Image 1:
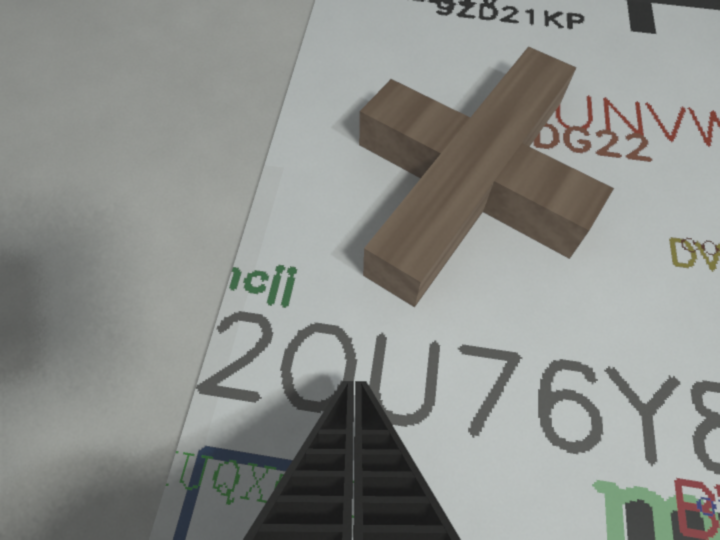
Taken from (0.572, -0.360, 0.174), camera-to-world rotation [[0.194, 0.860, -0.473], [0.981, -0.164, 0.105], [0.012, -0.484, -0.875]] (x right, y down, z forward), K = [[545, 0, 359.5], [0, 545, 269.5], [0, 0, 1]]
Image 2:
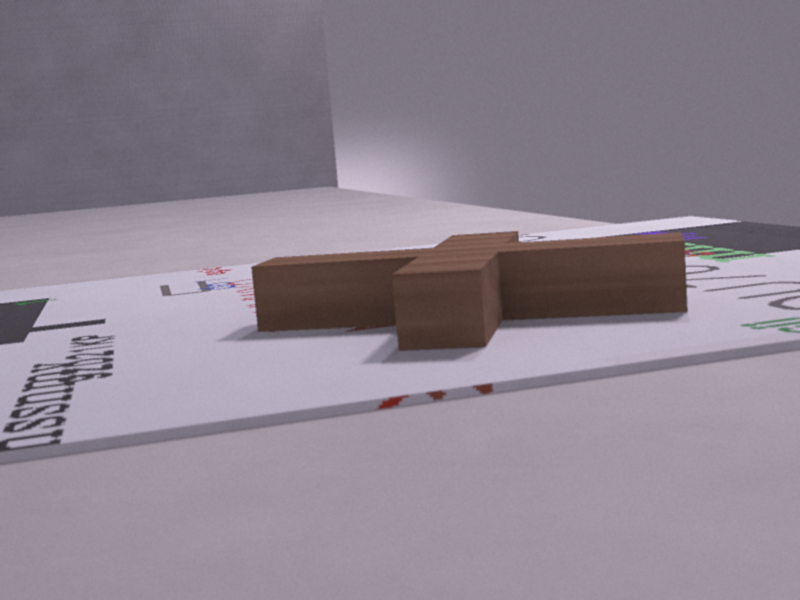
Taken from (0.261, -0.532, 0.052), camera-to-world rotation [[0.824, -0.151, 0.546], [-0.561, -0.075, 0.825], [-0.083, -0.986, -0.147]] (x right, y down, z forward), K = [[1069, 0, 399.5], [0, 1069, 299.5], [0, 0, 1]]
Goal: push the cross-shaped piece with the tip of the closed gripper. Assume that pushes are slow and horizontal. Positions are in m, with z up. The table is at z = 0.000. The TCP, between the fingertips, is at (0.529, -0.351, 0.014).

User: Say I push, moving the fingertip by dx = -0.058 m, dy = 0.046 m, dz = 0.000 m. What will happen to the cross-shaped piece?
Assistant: It slides along with almost no turn.
